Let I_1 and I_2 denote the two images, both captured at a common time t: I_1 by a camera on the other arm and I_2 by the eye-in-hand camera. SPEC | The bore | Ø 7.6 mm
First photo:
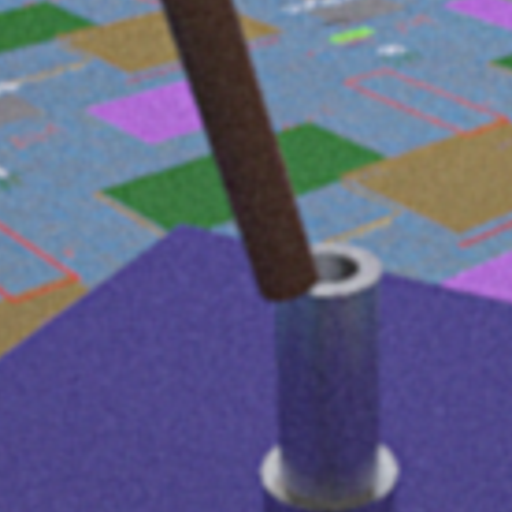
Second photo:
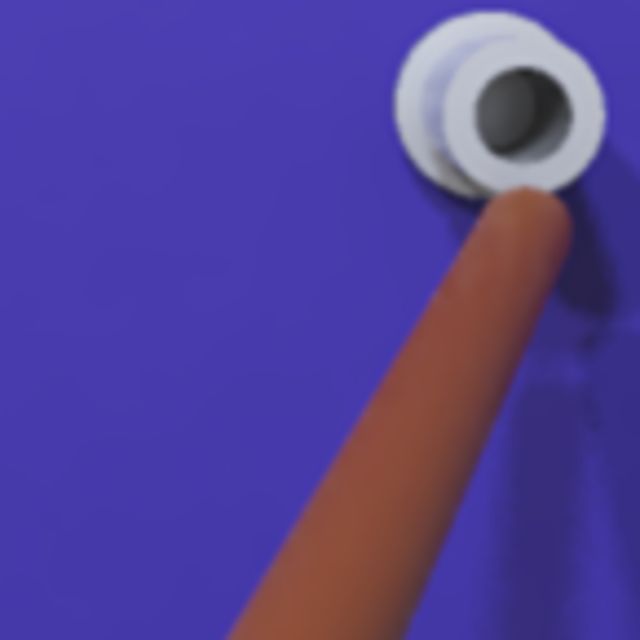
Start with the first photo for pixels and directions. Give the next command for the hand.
Tilt the held tube's rear end 15° right, pivoting on its leading end. Shift the held tube 4.1 mm right and 7.7 mm to the far side. Then push it straight in.
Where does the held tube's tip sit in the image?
(289, 284)
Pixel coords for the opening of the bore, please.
(326, 268)
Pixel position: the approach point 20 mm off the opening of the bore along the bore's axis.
(324, 100)
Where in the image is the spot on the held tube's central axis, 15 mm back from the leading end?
(249, 161)
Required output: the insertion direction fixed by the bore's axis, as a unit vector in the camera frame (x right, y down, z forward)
[0.00, 0.88, 0.47]
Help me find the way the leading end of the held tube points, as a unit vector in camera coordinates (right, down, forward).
[0.25, 0.84, 0.49]
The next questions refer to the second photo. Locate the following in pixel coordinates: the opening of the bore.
(523, 115)
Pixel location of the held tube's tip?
(525, 230)
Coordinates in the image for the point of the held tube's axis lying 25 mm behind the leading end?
(484, 312)
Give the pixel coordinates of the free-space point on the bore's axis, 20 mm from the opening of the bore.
(554, 124)
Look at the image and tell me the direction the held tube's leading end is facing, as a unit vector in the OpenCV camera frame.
[0.28, -0.19, 0.94]
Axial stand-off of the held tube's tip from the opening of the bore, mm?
2.2 mm
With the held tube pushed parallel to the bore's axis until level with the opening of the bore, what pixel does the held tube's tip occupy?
(522, 228)
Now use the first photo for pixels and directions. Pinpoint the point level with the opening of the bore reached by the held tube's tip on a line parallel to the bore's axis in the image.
(290, 302)
